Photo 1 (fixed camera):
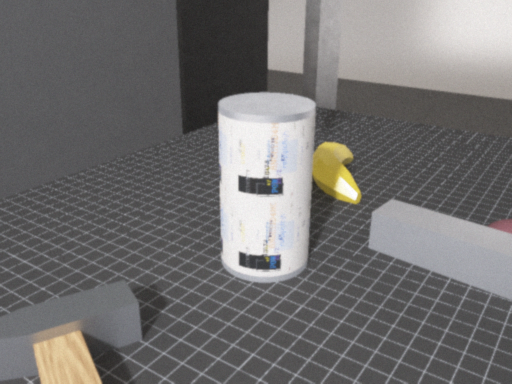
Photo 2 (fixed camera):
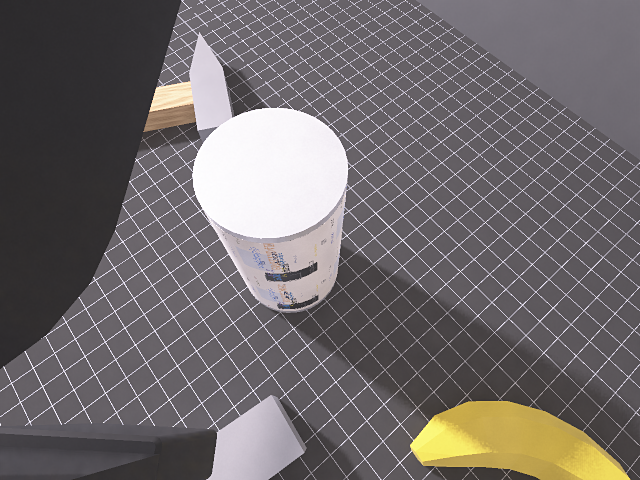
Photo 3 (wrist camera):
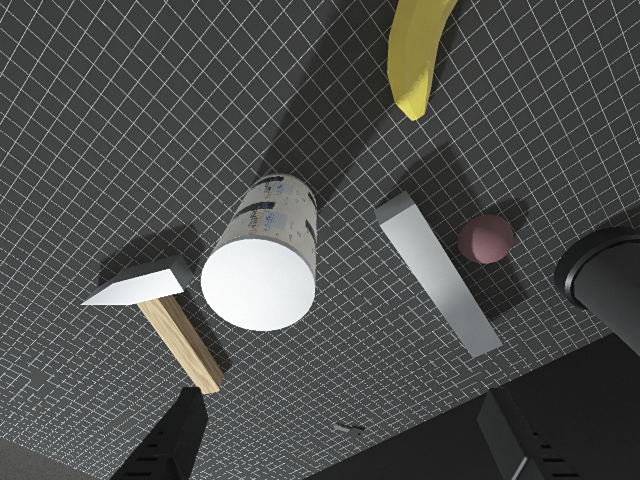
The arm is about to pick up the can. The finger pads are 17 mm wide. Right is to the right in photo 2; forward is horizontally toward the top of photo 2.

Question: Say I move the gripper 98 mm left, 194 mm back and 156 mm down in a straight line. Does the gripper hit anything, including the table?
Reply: No.
